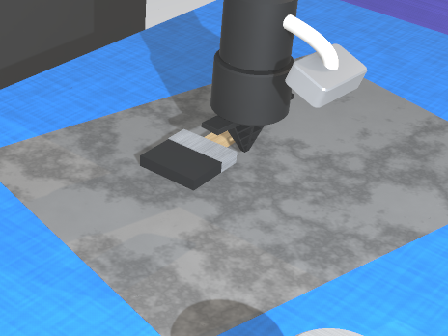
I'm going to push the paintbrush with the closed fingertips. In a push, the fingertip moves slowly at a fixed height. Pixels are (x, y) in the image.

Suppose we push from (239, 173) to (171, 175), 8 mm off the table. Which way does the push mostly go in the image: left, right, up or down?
left

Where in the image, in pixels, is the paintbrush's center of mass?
(206, 147)

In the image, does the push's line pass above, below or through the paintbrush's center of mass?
Below it

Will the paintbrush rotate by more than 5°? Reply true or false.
true
